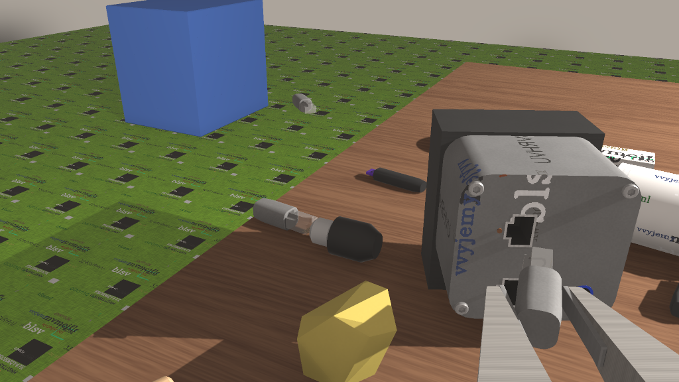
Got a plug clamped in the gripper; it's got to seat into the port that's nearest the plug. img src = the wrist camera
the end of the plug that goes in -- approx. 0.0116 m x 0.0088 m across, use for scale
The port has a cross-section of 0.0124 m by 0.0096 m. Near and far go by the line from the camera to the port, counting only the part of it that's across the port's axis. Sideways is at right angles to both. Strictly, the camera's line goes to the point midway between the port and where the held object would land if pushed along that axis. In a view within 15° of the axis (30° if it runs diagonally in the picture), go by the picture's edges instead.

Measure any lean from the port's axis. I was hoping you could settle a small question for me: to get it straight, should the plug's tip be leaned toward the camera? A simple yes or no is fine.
Yes
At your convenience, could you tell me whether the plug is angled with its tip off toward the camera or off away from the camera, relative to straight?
Away
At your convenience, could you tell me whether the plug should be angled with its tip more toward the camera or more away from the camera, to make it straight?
Toward
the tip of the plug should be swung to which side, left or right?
left
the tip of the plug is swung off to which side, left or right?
right
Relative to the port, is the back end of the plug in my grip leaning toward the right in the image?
No
